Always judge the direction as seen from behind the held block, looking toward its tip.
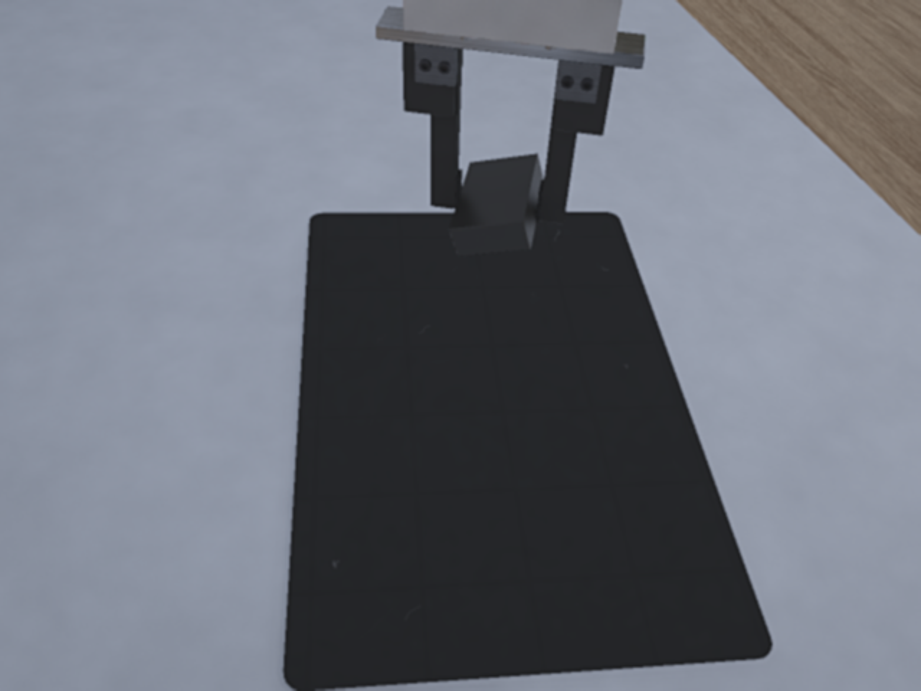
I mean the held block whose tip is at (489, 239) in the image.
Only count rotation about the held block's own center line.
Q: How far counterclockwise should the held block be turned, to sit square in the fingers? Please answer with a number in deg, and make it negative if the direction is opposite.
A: 17
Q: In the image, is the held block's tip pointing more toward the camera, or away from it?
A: toward
